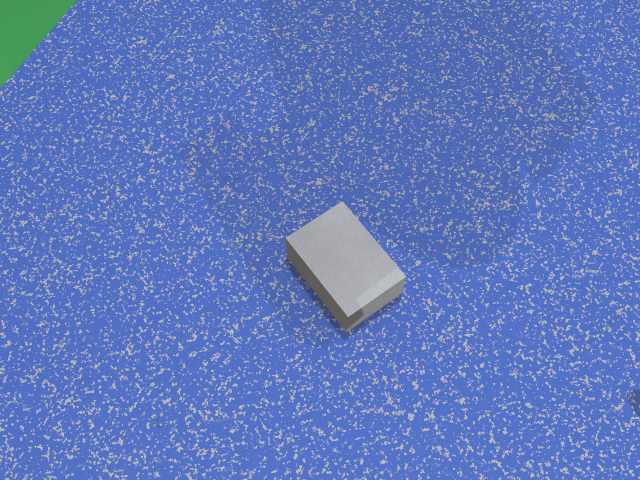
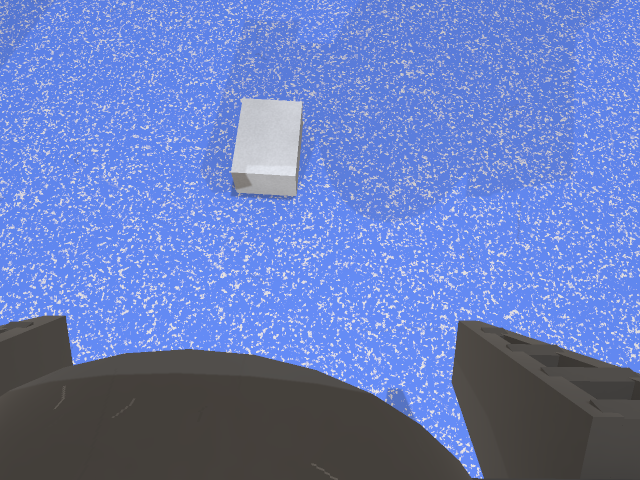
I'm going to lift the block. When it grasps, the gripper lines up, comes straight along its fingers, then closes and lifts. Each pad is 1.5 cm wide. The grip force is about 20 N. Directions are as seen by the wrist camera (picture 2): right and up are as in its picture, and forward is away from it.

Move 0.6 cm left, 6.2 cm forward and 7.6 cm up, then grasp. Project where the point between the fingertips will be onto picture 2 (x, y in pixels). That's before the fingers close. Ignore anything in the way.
[269, 89]

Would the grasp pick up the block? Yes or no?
No
